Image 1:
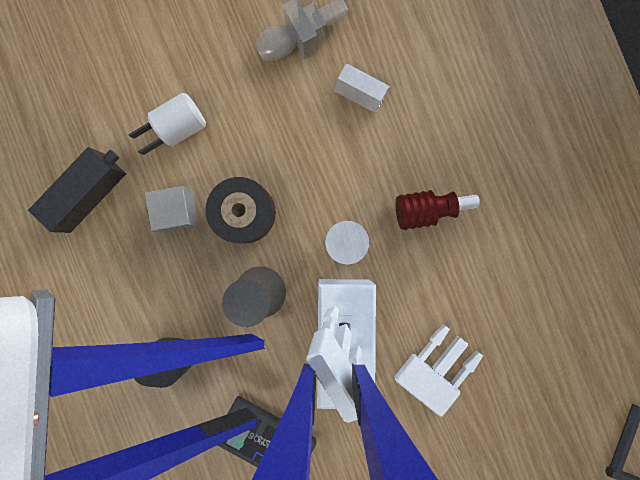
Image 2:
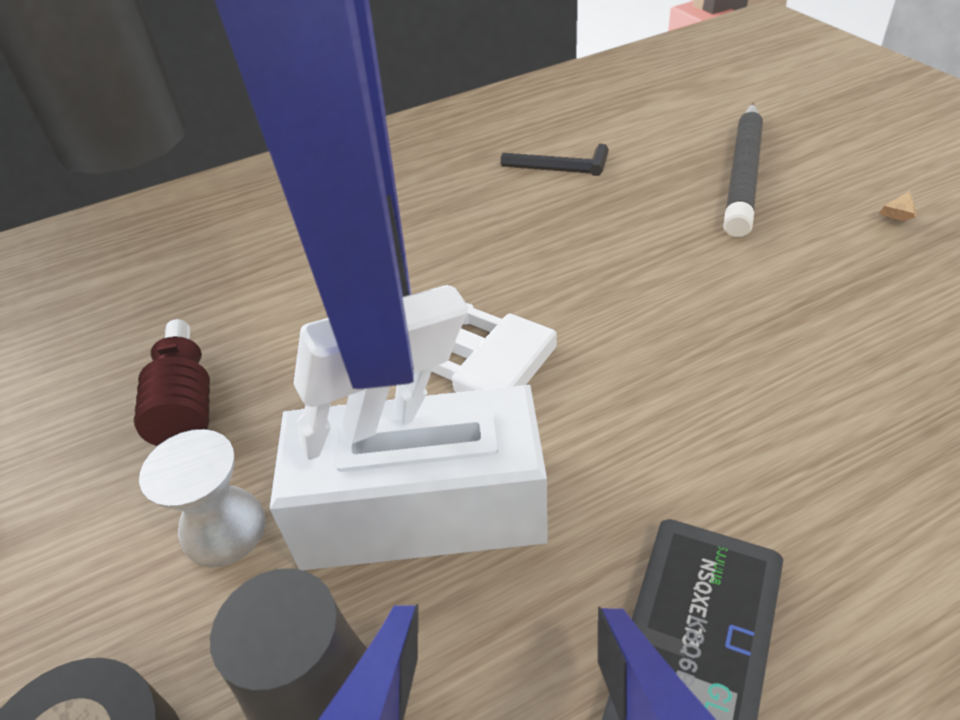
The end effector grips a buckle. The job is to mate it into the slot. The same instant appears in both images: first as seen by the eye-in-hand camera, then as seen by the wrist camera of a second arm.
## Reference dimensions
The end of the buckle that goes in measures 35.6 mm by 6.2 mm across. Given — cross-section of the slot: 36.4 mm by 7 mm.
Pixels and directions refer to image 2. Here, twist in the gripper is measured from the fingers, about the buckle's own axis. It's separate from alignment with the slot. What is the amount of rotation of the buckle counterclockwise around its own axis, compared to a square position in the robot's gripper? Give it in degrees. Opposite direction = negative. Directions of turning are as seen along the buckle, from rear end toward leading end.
29.5
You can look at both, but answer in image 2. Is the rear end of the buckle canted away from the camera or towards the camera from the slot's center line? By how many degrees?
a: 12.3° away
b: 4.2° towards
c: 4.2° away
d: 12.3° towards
d
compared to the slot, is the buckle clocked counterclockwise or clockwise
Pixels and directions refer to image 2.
counterclockwise
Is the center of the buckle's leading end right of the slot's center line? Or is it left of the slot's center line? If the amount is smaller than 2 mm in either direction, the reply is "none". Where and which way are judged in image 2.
left
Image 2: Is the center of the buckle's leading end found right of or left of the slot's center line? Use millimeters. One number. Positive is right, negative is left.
-15.0
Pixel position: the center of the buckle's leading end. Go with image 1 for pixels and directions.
(344, 330)
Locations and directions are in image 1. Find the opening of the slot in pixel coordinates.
(344, 353)
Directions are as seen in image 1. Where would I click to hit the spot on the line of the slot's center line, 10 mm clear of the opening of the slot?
(345, 358)
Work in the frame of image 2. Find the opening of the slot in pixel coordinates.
(416, 438)
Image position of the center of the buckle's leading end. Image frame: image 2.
(358, 431)
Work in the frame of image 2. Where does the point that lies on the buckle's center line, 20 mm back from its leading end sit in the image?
(369, 390)
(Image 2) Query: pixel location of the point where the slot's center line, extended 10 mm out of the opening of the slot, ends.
(411, 414)
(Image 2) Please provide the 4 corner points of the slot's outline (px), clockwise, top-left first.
(352, 435), (479, 421), (481, 440), (351, 454)
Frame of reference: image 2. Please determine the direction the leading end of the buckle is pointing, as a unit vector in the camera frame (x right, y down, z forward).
[-0.26, 0.59, 0.76]
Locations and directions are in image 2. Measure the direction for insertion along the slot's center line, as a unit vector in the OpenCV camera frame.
[0.07, 0.70, 0.71]
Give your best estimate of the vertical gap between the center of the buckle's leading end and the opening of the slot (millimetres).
6.3 mm
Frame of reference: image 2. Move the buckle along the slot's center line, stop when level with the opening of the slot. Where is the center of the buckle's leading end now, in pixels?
(362, 445)
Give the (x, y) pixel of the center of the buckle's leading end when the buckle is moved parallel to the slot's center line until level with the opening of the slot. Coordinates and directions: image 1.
(343, 327)
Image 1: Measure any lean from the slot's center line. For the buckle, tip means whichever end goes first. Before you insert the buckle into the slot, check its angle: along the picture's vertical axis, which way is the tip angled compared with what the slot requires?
Up
